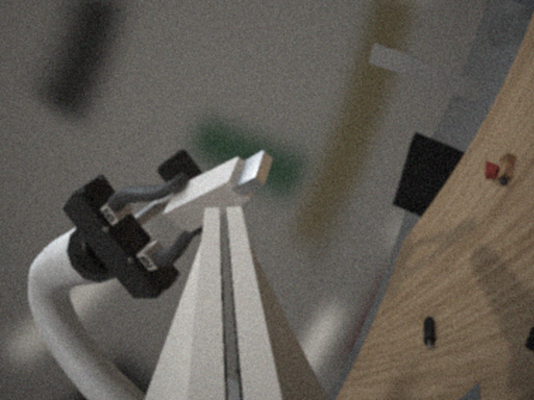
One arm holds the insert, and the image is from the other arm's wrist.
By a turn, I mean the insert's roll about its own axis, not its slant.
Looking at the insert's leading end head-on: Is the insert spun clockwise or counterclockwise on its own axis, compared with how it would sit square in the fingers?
counterclockwise
